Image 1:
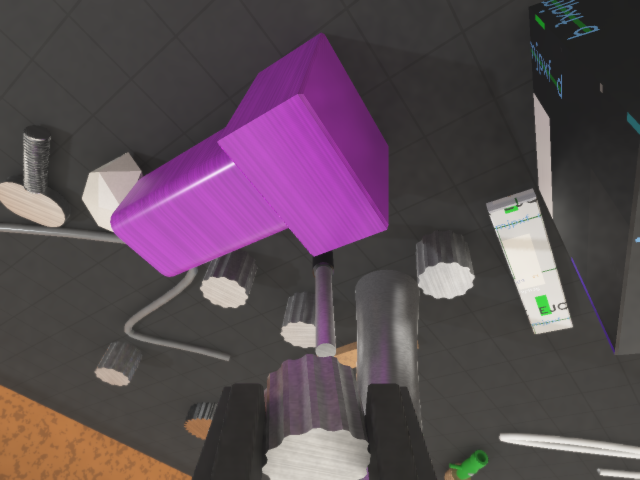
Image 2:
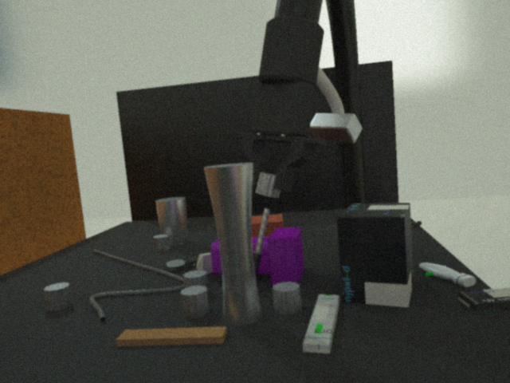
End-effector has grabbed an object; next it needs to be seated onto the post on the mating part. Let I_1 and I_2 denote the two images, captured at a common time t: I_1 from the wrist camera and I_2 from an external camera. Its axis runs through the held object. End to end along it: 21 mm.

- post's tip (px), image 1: (325, 351)
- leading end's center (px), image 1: (311, 388)
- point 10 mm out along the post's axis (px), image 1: (326, 375)
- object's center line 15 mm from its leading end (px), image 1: (315, 438)
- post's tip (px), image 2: (267, 209)
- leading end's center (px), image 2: (267, 194)
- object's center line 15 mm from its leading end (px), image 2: (270, 180)
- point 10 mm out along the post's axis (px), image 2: (269, 199)
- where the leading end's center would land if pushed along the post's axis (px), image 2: (264, 208)
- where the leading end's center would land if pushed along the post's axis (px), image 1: (311, 352)
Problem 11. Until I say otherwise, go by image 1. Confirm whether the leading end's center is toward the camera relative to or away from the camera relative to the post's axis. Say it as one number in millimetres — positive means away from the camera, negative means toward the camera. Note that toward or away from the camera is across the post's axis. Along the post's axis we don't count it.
0.2
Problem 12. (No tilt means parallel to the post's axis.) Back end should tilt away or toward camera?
toward
